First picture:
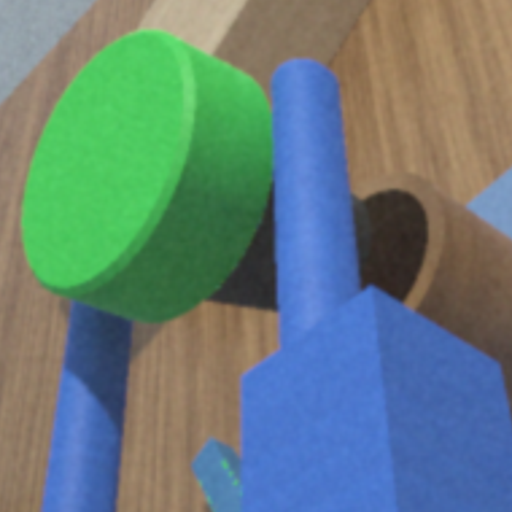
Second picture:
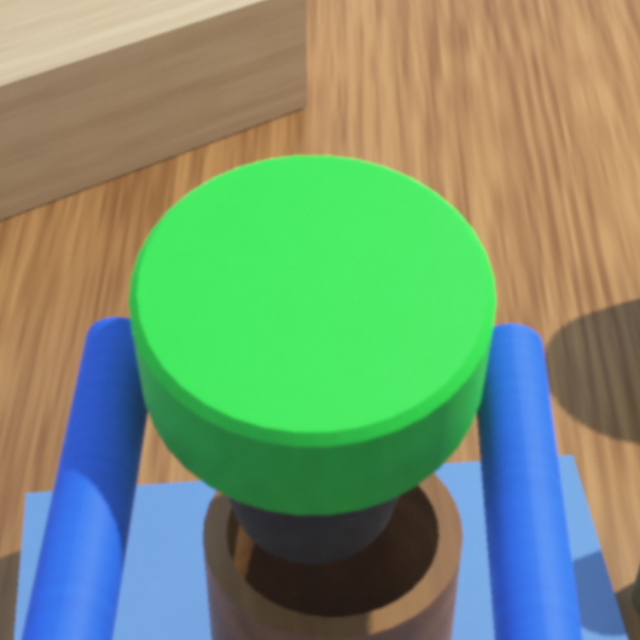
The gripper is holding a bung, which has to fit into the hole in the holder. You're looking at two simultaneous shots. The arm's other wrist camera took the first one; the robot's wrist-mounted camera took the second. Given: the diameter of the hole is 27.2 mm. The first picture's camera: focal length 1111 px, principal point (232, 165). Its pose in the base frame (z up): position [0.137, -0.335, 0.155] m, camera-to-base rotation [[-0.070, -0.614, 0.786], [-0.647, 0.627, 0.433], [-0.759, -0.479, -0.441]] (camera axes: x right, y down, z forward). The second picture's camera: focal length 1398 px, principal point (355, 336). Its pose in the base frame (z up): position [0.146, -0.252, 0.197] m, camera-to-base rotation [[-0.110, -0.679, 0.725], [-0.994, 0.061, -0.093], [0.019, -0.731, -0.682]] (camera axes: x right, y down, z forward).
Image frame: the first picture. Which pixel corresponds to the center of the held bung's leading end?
(320, 251)
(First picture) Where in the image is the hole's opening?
(361, 267)
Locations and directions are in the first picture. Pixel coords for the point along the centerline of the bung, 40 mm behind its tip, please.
(109, 161)
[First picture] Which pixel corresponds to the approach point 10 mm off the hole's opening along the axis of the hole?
(314, 237)
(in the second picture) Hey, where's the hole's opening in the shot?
(332, 529)
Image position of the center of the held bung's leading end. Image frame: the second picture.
(313, 489)
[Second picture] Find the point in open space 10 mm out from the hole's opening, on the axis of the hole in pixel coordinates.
(333, 477)
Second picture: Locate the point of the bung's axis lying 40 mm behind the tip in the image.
(312, 295)
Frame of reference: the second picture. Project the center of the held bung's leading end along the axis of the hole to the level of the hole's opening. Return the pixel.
(313, 521)
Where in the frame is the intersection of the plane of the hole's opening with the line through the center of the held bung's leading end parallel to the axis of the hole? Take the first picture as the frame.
(349, 269)
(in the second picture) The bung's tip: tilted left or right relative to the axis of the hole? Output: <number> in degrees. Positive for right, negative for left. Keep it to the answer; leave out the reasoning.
0
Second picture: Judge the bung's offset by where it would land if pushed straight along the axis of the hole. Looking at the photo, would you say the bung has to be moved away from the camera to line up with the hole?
No
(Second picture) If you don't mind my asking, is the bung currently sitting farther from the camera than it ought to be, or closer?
farther
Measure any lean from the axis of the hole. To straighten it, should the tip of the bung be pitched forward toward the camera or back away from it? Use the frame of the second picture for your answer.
The tip should be pitched forward toward the camera.
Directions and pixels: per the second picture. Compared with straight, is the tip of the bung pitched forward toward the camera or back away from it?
The tip is pitched back away from the camera.
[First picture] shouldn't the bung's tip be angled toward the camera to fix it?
yes
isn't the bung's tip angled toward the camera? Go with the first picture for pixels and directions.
no
